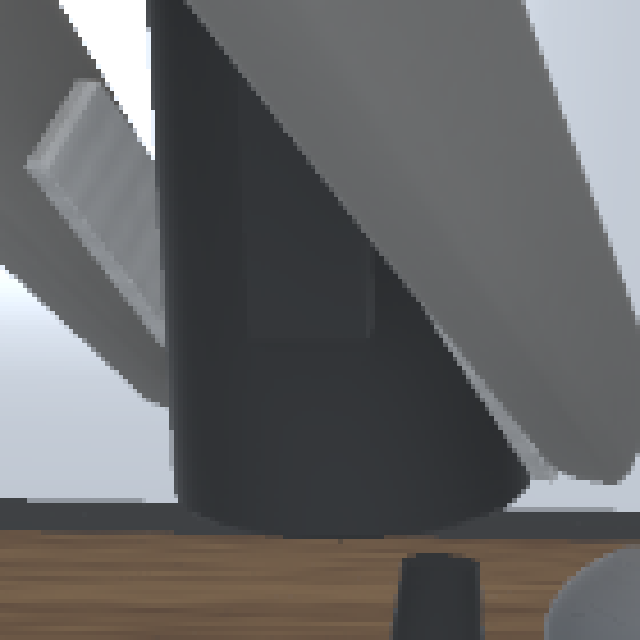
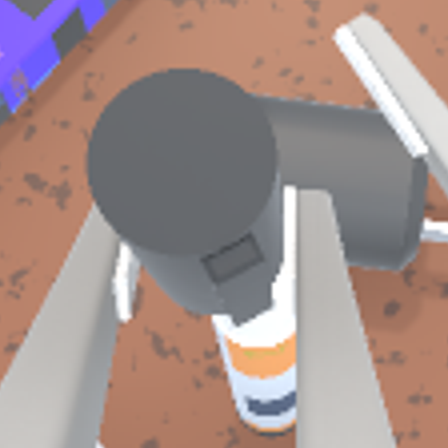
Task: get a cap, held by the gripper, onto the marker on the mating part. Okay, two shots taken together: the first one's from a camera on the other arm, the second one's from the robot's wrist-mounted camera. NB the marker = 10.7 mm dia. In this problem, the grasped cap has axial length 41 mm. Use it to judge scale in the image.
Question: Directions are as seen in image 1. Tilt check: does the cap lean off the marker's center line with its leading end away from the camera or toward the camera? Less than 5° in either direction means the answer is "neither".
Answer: away
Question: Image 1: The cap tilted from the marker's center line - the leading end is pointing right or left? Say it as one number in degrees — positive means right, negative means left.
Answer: 4
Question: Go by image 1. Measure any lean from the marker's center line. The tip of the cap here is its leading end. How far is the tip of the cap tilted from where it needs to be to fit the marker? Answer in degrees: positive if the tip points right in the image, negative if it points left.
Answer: +4°
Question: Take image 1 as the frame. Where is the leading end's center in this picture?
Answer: (353, 487)
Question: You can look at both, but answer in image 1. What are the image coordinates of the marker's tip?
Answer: (440, 561)
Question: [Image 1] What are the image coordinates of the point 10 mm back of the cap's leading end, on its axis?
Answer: (344, 249)
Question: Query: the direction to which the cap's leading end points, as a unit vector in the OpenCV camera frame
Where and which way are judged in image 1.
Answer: [0.01, 0.95, 0.31]
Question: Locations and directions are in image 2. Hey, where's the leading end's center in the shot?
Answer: (216, 246)
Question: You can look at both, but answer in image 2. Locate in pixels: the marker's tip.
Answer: (249, 239)
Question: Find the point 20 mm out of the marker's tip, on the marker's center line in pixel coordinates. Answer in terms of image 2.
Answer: (241, 176)
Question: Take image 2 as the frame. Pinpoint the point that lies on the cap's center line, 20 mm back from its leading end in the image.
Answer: (202, 211)
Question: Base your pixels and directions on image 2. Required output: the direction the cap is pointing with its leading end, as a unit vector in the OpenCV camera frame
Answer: [-0.03, 0.22, 0.98]
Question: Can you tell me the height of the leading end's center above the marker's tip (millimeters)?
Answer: 2.8 mm
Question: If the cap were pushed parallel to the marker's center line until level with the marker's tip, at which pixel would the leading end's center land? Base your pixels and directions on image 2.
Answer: (218, 254)
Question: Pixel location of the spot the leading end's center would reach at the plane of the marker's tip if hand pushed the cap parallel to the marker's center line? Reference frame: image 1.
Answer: (350, 554)
